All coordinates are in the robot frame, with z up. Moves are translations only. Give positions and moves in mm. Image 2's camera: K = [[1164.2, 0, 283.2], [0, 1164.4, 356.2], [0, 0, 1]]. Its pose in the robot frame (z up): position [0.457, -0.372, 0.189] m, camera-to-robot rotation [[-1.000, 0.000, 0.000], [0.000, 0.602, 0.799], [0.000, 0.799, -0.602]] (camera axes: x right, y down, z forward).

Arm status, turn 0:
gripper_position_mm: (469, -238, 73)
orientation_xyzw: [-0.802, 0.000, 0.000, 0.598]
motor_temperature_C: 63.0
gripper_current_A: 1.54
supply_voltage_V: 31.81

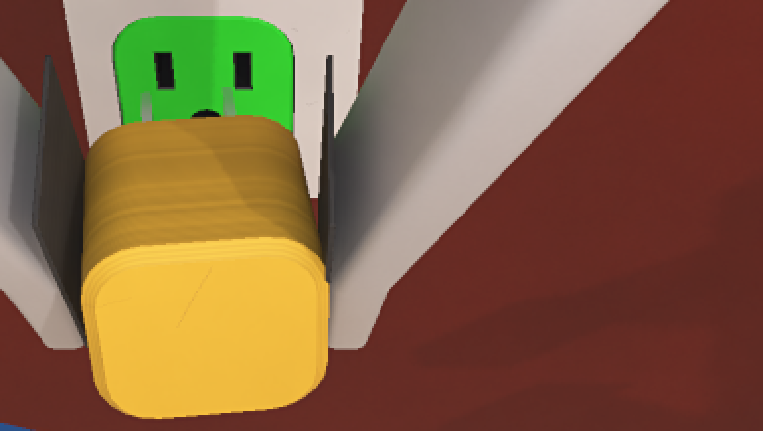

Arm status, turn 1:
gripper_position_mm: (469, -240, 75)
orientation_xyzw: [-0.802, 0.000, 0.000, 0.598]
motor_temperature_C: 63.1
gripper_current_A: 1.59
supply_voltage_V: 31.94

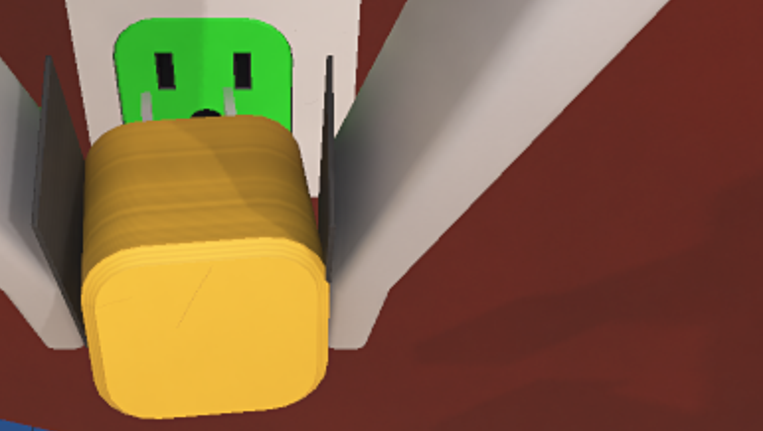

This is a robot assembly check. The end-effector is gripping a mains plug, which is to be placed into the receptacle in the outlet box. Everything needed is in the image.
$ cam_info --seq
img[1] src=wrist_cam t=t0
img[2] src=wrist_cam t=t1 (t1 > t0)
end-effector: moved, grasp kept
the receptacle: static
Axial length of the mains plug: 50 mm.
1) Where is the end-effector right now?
(469, -240, 75)
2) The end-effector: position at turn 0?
(469, -238, 73)
